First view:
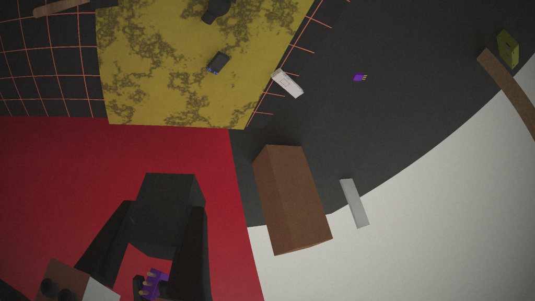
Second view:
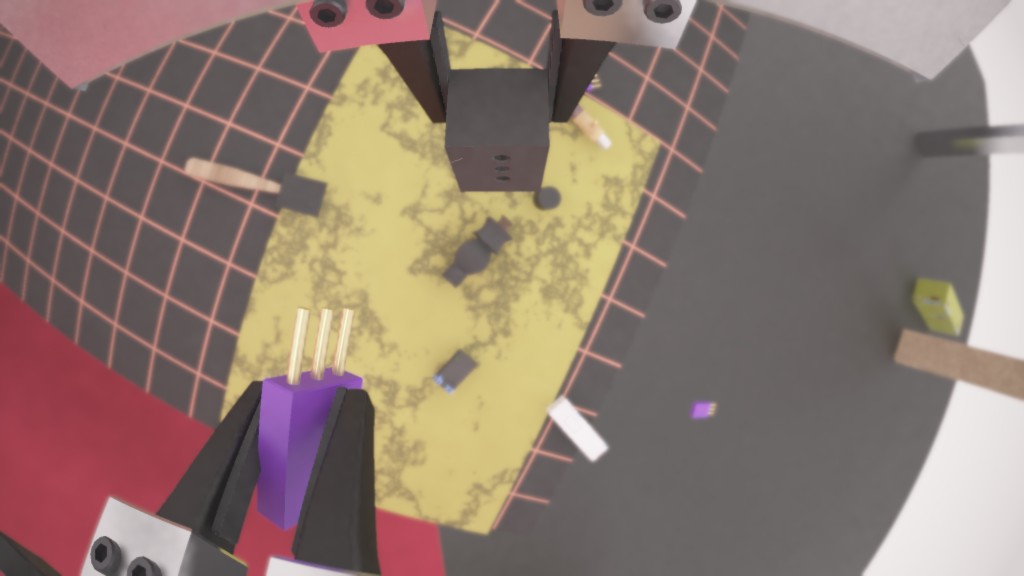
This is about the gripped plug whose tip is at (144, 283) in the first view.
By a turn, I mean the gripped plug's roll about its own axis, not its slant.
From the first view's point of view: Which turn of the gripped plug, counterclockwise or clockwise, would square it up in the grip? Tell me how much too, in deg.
counterclockwise, 16°
